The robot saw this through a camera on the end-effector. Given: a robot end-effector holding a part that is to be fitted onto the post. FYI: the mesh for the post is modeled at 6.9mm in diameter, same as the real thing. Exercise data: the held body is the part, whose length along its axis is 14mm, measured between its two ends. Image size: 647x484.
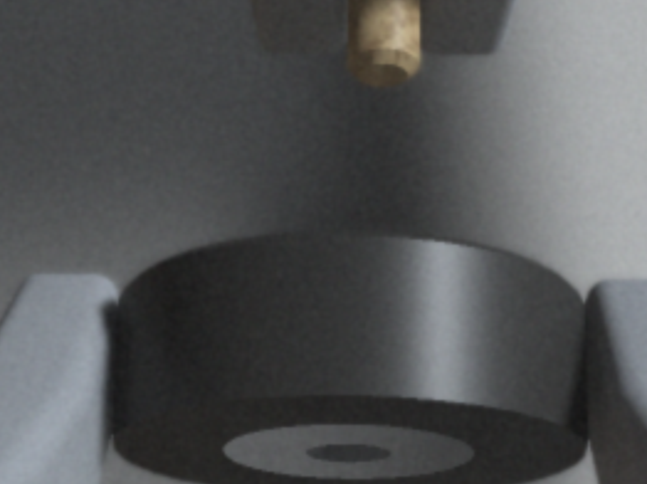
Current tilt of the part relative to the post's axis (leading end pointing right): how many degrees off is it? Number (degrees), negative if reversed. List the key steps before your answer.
Leading end at (350, 305)
10 mm back along its center line: (348, 413)
If it were straight, that would be at (348, 412)
The difference has a component of 0.0 px right
At about 11.32 px/mm, that's 0.0 / 11.32 = 0.0 mm
Its rear end leans asin(0.0 / 10) = 0° that way
Final answer: 0
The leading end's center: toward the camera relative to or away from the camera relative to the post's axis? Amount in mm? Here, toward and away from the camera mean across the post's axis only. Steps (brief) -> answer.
Leading end at (350, 305), post at (382, 75)
Gap along the axis ≈ 23.8 mm
Pushed straight on, it lands at (353, 64)
Its miss has a component of 11.3 px toward the camera
Scale that way ≈ 4.89 px/mm
Offset = 11.3 / 4.89 = 2.3 mm
Final answer: 2.3 mm toward
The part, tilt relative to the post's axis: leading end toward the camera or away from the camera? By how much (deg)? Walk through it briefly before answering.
If it were straight, the part would be seen about 71° from end-on
It's seen about 73° from end-on
Its rear end leans 73 - 71 = 2° away from the camera, so its leading end points toward the camera
Final answer: 2° toward
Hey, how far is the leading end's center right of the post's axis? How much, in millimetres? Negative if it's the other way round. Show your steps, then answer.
Leading end at (350, 305), post at (382, 75)
Gap along the axis ≈ 23.8 mm
Pushed straight on, it lands at (353, 64)
Its miss has a component of 29.7 px left
Scale that way ≈ 10.66 px/mm
Offset = 29.7 / 10.66 = 2.8 mm
Final answer: -2.8
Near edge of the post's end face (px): (383, 63)
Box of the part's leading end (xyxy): [118, 227, 584, 365]
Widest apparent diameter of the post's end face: 51 px
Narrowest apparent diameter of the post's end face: 23 px
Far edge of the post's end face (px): (382, 87)
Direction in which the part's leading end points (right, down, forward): [0.02, -0.97, 0.23]
